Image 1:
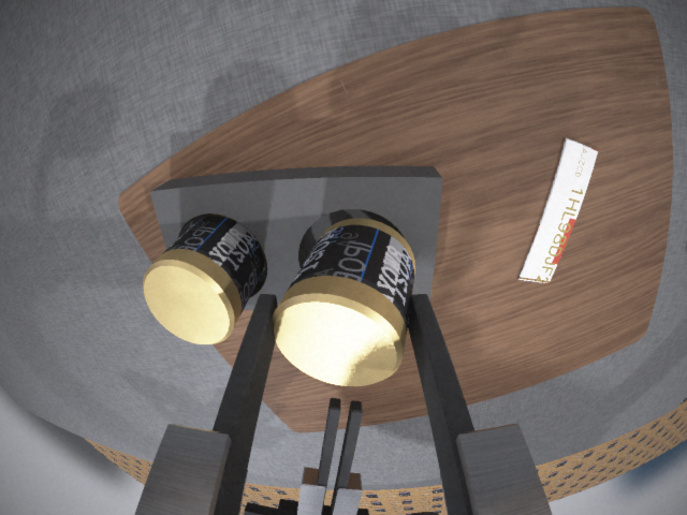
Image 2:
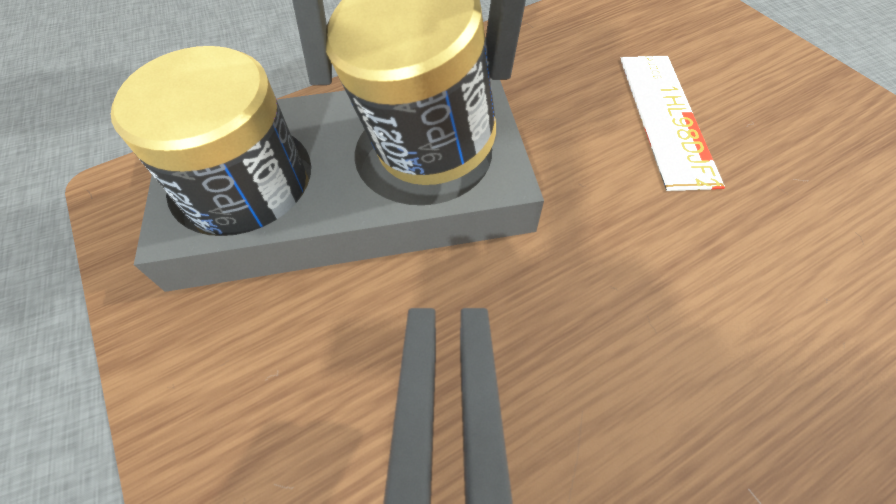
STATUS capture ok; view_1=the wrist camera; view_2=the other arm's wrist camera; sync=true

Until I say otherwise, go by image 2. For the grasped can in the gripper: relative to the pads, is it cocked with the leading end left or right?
right
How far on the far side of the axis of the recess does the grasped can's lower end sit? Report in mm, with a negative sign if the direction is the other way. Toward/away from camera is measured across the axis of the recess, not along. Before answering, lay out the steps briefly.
Image 2: leading end at [435, 136], recess at [423, 150]
Image 1: leading end at [364, 261], recess at [353, 261]
Let g be the gap along the axis, d the offset away from image 2's camera, and s the offset to the right in image 2
s ≈ 5.7 mm
In image 2 it looks 5.2 mm out along the axis: 0.7 g + 0.72 d - 0.01 s = 5.2
In image 1 it looks -0.4 mm out along the axis: 0.52 g - 0.86 d - 0.02 s = -0.4
Solving: g = 4.4 mm, d = 3.0 mm
=> 3.0
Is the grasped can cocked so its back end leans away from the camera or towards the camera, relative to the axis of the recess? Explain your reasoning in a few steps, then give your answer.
If it were straight, the grasped can would be seen about 46° from end-on
It's seen about 42° from end-on
Its back end leans 46 - 42 = 4° towards the camera, so its leading end points away from the camera
=> towards
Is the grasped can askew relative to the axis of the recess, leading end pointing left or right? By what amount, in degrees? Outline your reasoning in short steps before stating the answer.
Leading end at [435, 136]
50 mm back along its center line: [405, 36]
If it were straight, that would be at [429, 25]
The difference has a component of 24.8 px left
At about 3.04 px/mm, that's 24.8 / 3.04 = 8.2 mm
Its back end leans asin(8.2 / 50) = 9° that way, so its leading end points right
=> right, 9°
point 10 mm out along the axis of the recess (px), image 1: [352, 271]
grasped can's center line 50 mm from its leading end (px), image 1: [338, 334]
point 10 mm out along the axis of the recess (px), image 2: [421, 133]
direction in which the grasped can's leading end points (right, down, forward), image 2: [0.17, 0.44, 0.88]
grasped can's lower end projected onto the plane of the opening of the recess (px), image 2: [436, 144]
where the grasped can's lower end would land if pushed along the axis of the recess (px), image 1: [365, 257]
